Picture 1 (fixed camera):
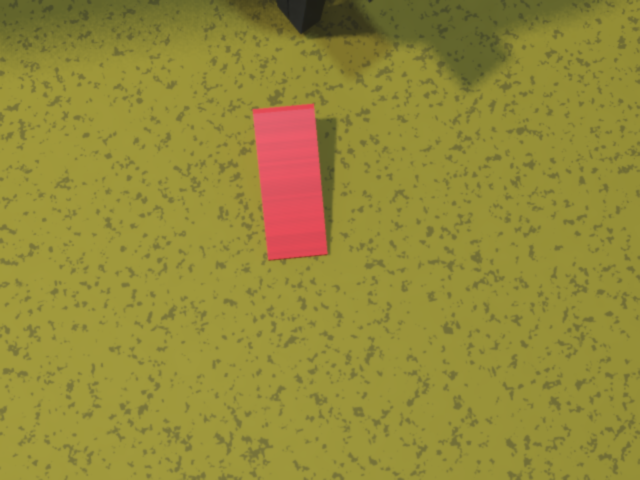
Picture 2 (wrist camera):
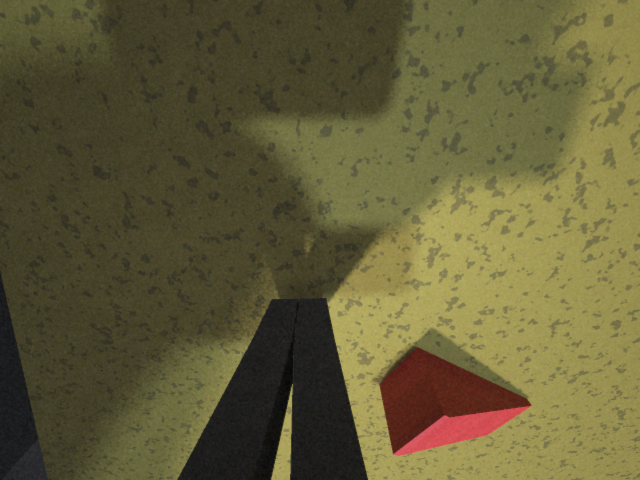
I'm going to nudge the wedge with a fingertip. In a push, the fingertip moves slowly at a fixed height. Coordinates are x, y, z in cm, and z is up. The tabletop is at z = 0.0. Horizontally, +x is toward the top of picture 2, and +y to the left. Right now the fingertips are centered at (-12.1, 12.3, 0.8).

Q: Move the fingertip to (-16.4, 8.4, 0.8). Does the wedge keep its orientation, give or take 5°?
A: No.
